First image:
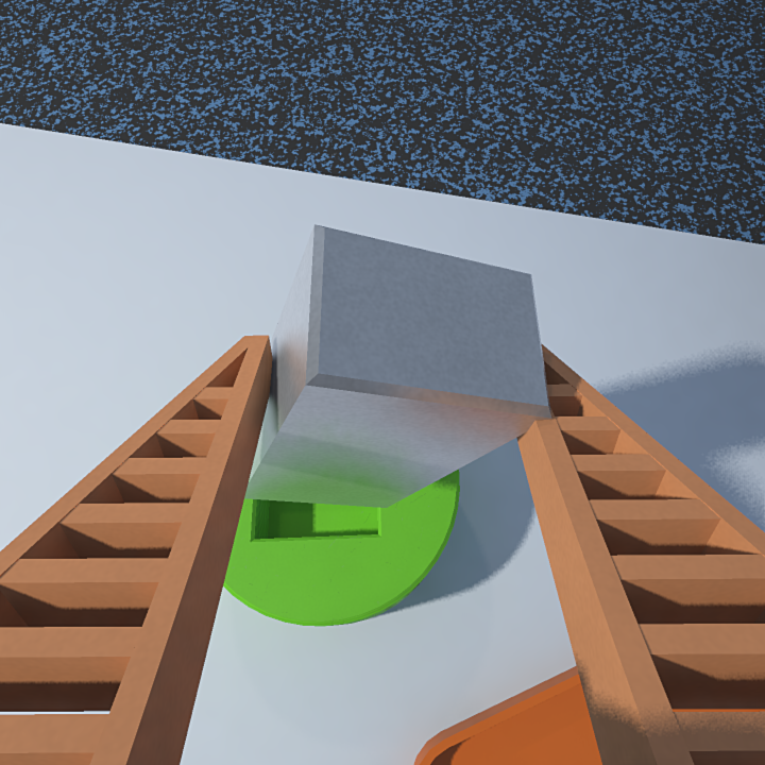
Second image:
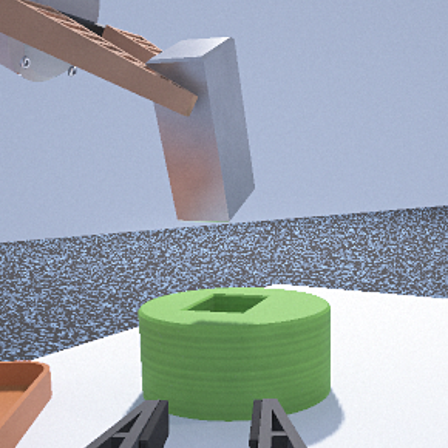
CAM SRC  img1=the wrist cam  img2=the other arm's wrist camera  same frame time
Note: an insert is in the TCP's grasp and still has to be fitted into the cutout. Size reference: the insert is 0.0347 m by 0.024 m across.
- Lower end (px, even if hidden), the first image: (317, 454)
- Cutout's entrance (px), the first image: (316, 491)
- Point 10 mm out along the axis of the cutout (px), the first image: (312, 484)
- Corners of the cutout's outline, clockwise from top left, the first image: (258, 451), (375, 447), (378, 533), (253, 538)
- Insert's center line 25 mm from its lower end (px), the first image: (346, 421)
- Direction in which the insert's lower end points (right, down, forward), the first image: [-0.34, 0.39, 0.86]
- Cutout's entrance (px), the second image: (227, 302)
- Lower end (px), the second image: (217, 206)
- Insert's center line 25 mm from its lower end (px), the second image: (208, 152)
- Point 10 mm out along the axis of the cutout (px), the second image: (226, 281)
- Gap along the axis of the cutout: 44.7 mm
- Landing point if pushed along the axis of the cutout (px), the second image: (221, 304)
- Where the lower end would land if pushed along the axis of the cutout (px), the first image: (334, 493)

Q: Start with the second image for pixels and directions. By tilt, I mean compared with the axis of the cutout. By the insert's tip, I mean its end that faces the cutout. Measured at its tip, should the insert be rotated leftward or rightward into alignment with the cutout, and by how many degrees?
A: Leftward, 7°

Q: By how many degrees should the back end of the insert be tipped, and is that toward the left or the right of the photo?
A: 7°, toward the right.

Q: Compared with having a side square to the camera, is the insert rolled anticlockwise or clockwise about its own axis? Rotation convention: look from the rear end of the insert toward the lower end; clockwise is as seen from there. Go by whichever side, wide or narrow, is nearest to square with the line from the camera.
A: Clockwise

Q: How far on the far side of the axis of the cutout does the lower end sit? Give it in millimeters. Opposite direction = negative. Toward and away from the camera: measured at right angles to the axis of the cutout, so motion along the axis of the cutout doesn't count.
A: -4.9

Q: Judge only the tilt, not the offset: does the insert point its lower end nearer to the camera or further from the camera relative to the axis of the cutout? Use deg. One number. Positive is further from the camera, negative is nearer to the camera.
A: 19

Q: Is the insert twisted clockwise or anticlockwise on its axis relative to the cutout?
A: Clockwise

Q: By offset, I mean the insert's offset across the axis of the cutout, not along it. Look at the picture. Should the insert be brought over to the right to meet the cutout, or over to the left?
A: right

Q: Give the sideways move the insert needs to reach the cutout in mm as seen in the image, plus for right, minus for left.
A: +2.9 mm
